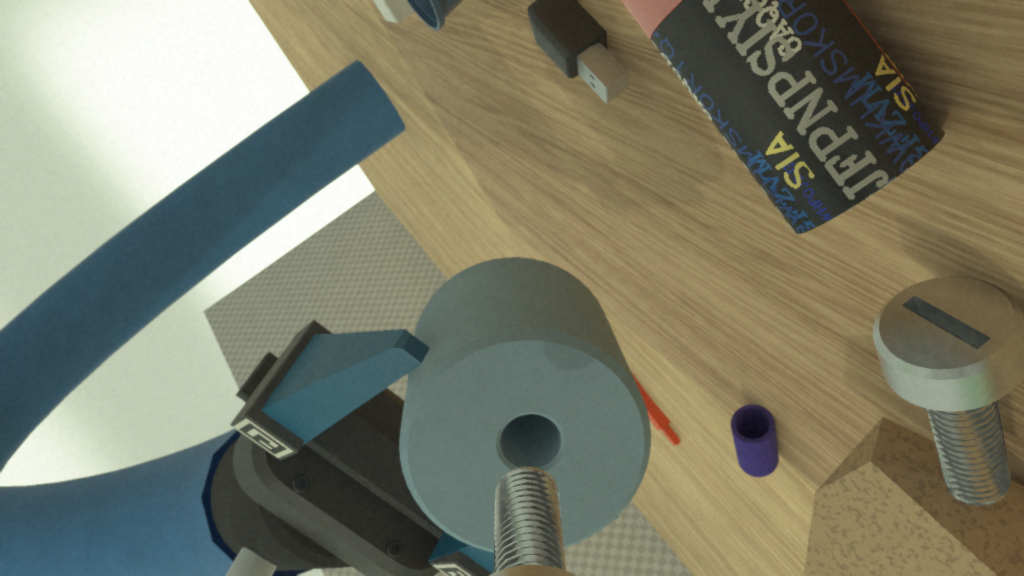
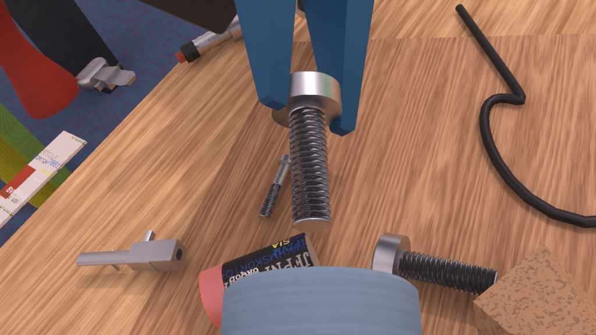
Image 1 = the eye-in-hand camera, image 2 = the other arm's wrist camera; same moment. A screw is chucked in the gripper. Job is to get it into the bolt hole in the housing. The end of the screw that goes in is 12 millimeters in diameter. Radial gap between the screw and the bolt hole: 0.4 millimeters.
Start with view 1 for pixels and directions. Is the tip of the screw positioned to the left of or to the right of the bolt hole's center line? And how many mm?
2.1 mm left
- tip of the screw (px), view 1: (527, 492)
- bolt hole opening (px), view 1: (530, 443)
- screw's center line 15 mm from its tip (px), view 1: (528, 539)
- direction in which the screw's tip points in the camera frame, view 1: [0.00, -0.32, 0.95]
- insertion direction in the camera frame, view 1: [-0.05, -0.31, 0.95]
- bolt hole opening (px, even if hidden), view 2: (318, 292)
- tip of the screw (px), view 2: (312, 226)
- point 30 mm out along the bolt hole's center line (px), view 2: (316, 193)
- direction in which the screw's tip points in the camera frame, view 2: [0.03, 0.91, -0.41]
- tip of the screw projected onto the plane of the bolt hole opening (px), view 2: (312, 290)
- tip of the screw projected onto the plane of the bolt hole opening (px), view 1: (520, 444)
